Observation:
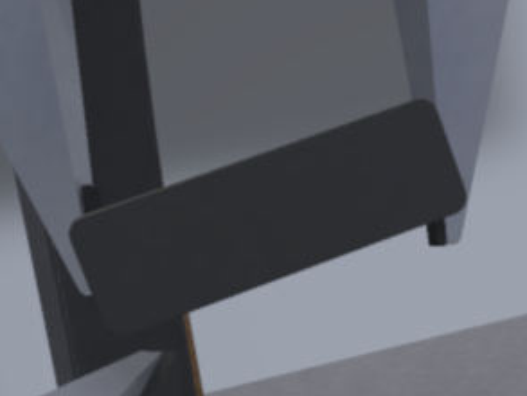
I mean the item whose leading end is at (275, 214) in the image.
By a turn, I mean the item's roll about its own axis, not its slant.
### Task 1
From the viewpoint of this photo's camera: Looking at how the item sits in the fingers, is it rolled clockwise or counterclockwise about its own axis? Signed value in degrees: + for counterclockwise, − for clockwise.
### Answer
12

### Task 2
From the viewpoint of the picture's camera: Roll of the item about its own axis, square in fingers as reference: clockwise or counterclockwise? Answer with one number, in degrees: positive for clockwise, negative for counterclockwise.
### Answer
-12

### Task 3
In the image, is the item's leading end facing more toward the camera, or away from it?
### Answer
Toward
